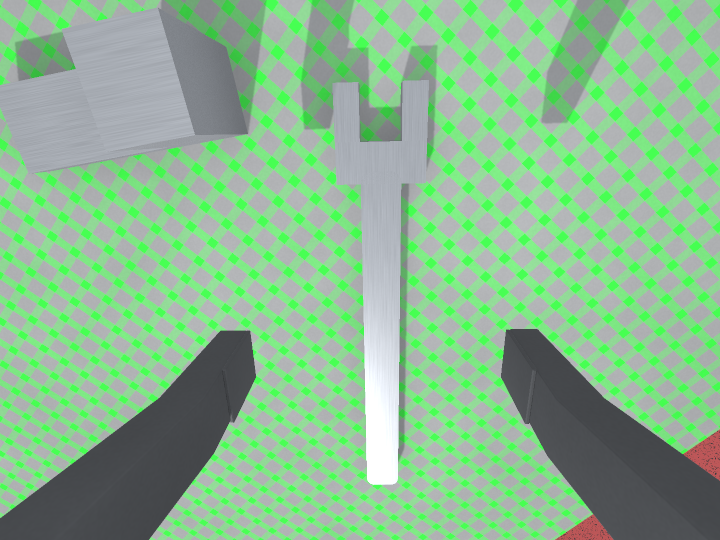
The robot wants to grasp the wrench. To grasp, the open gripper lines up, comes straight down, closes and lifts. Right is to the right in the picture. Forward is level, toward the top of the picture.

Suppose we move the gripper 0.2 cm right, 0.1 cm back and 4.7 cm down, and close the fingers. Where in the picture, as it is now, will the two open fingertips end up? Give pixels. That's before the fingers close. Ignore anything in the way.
[293, 294] and [472, 293]

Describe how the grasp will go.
It's held firmly, and lifts cleanly.

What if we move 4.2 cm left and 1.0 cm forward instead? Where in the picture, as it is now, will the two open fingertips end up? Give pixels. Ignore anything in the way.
[103, 320] and [353, 319]

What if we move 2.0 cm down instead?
[271, 321] and [484, 320]
